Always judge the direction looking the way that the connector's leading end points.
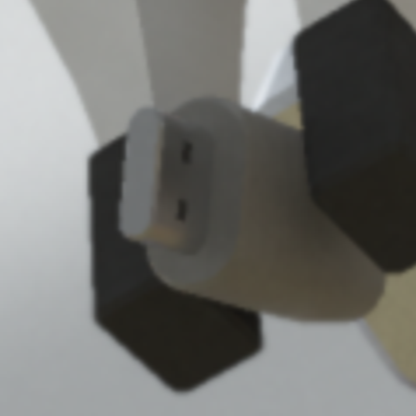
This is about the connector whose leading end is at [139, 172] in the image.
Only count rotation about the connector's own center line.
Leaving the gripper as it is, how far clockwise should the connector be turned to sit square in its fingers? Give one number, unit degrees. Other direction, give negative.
27.9

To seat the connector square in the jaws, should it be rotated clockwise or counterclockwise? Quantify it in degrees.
27.9° clockwise
